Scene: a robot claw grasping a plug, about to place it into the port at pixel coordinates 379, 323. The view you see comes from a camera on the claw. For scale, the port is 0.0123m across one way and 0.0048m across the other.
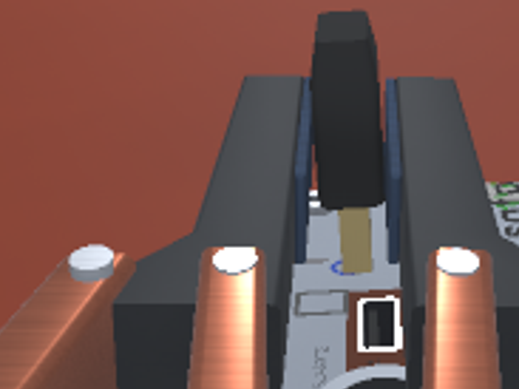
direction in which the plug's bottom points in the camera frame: [0.06, 0.96, 0.28]
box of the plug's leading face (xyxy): [342, 233, 372, 275]
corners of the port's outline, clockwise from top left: (363, 301), (393, 300), (396, 347), (363, 349)
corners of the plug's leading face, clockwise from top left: (343, 235), (371, 233), (372, 273), (342, 275)

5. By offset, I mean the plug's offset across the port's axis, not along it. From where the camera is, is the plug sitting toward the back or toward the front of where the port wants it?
back

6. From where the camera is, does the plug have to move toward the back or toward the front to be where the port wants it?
front

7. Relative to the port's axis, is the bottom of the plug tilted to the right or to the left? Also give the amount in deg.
0°
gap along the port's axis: 7.8 mm
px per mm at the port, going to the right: 6.7
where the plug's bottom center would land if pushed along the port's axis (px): (360, 298)
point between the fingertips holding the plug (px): (349, 115)
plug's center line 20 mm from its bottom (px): (349, 134)
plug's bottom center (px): (357, 253)
